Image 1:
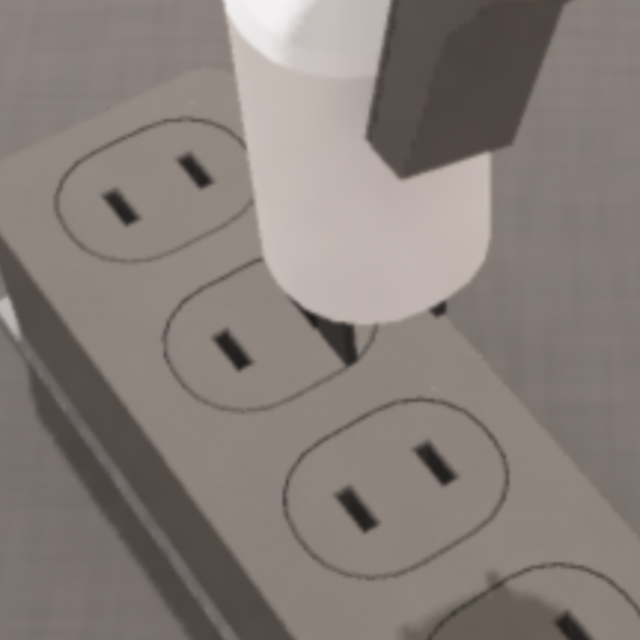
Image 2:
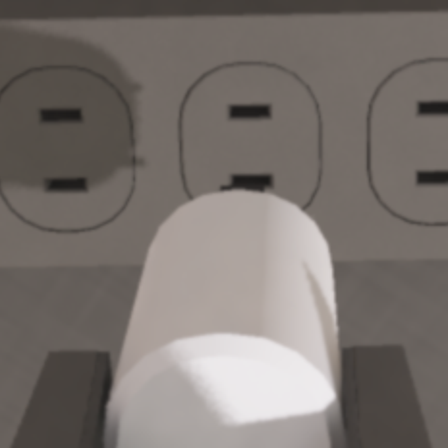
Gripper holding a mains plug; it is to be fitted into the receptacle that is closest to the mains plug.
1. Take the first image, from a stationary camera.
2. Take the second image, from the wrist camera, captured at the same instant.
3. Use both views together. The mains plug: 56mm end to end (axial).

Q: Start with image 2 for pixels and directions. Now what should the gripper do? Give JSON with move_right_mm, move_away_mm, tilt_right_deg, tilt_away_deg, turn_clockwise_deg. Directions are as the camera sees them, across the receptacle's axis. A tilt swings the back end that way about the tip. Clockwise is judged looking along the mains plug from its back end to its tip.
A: {"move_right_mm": -0.2, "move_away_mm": 0.0, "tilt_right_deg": 0, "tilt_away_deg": 0, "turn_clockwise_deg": 0}
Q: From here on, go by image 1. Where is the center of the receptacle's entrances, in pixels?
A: (396, 485)
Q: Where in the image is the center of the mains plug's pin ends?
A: (383, 324)
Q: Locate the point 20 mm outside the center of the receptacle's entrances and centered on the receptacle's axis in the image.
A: (389, 401)
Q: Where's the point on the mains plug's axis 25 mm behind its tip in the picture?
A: (372, 187)
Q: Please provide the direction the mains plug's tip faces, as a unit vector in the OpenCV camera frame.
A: [-0.02, 0.59, 0.81]
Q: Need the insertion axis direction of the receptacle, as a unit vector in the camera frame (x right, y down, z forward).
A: [-0.02, 0.59, 0.81]
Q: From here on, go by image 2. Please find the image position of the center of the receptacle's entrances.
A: (250, 147)
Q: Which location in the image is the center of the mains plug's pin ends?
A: (243, 229)
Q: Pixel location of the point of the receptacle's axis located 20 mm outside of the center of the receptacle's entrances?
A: (246, 189)
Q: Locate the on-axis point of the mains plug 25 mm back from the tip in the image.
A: (236, 310)
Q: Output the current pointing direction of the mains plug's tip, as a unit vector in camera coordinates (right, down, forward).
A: [0.00, -0.25, 0.97]
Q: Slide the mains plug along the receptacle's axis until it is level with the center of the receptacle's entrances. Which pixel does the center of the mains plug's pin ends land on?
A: (251, 147)
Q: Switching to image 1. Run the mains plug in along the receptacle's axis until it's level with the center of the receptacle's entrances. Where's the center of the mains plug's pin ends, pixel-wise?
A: (395, 485)
